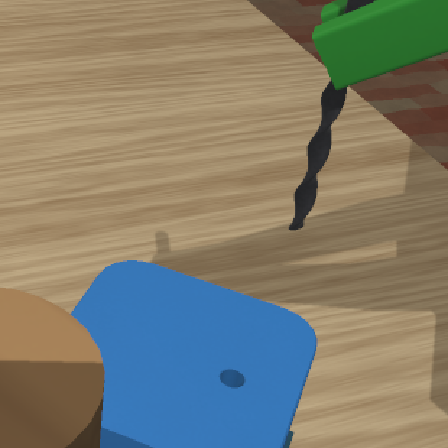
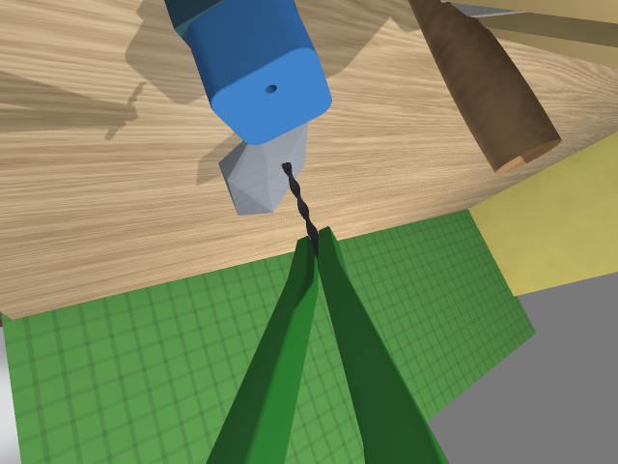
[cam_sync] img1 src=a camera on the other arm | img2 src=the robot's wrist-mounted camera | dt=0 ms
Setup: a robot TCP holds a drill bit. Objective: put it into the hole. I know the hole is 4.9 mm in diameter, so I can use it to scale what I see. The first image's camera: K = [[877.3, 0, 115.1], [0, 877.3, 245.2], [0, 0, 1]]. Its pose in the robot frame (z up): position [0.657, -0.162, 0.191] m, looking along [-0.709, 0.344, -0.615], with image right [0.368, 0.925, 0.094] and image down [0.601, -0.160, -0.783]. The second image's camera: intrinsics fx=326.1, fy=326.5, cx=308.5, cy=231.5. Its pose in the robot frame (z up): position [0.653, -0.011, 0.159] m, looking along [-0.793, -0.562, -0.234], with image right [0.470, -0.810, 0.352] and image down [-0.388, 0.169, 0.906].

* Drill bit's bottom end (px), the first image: (296, 226)
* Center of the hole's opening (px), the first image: (232, 377)
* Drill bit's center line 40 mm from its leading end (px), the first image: (358, 9)
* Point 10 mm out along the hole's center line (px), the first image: (241, 341)
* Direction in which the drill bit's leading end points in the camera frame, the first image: [-0.10, 0.78, 0.62]
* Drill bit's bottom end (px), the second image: (285, 163)
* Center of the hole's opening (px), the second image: (271, 89)
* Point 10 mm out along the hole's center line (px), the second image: (279, 108)
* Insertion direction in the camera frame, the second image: [-0.35, -0.91, 0.23]
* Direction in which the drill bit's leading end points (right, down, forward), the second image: [-0.35, -0.91, 0.24]
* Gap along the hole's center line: 35.3 mm
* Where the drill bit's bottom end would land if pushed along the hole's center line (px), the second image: (257, 90)
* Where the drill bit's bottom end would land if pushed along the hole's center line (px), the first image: (257, 367)

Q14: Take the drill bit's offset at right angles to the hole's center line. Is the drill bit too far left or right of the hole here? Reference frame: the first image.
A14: right

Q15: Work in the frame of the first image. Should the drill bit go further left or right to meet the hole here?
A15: left

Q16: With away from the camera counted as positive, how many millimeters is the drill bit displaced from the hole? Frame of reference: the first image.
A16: 4.7 mm

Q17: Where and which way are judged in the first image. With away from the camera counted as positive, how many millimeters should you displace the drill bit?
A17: -4.7 mm

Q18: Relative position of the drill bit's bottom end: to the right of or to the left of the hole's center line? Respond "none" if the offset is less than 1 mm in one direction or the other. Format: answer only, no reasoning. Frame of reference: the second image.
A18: Left

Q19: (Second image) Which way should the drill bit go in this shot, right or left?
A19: It should go right.
